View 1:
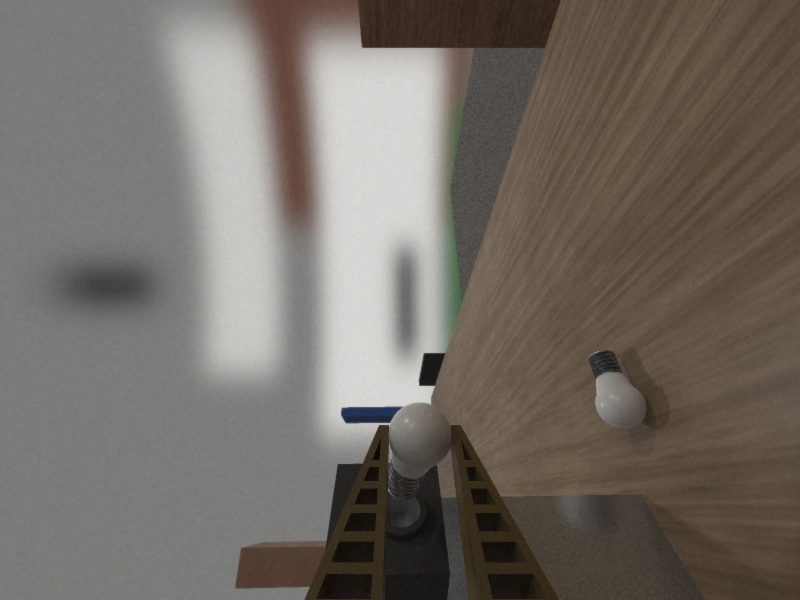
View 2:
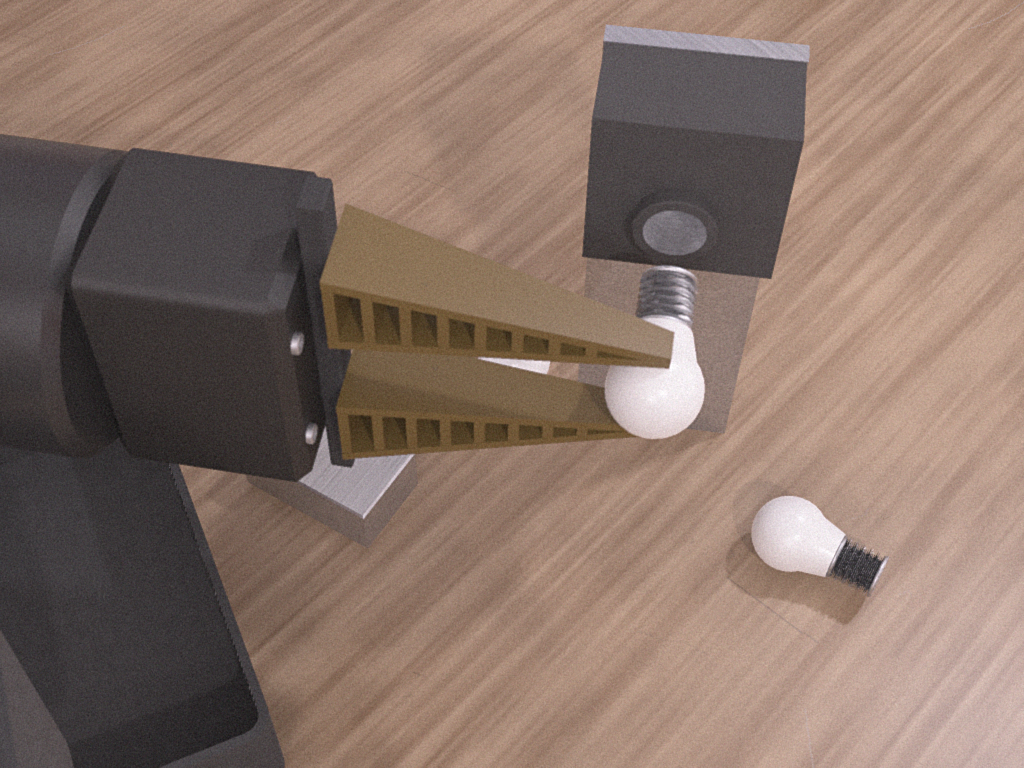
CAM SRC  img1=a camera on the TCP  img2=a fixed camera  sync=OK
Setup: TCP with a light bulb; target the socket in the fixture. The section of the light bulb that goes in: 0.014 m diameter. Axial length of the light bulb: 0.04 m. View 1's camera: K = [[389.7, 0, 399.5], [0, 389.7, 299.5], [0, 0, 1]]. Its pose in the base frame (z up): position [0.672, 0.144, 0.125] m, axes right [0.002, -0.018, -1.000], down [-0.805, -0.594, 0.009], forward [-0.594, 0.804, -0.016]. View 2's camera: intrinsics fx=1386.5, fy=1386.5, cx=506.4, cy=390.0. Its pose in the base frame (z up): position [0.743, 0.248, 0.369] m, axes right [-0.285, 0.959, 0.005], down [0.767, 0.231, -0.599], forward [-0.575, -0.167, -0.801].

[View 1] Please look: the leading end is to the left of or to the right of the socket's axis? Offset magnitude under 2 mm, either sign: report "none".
none
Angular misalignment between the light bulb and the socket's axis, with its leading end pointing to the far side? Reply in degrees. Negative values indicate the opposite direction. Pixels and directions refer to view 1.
+1
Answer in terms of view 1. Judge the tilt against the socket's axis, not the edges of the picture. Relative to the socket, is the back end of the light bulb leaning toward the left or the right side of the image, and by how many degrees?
Toward the right side, 13 degrees
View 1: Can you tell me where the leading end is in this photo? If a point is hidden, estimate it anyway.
(401, 484)
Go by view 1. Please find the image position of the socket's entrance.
(401, 508)
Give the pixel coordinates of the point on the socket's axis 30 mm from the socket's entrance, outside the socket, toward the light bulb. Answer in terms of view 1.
(401, 458)
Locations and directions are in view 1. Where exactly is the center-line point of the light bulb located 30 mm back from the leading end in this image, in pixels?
(420, 432)
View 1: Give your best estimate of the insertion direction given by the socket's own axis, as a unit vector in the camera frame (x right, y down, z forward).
[0.00, 0.88, 0.48]
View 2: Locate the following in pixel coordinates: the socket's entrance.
(674, 233)
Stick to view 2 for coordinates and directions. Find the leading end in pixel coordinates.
(669, 279)
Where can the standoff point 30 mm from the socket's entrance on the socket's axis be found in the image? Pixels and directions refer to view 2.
(664, 328)
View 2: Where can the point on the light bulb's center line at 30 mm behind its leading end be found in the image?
(653, 394)
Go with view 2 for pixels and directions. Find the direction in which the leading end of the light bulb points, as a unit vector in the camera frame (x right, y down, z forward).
[0.17, -0.90, 0.39]
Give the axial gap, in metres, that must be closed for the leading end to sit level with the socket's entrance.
0.015 m
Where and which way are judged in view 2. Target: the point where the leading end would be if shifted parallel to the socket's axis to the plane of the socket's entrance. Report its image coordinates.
(675, 233)
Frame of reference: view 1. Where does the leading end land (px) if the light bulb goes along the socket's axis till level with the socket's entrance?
(401, 508)
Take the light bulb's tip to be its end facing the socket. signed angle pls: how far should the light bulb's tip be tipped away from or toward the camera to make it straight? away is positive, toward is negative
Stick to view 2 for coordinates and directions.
+13°
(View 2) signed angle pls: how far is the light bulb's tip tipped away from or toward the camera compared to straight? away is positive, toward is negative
-13°
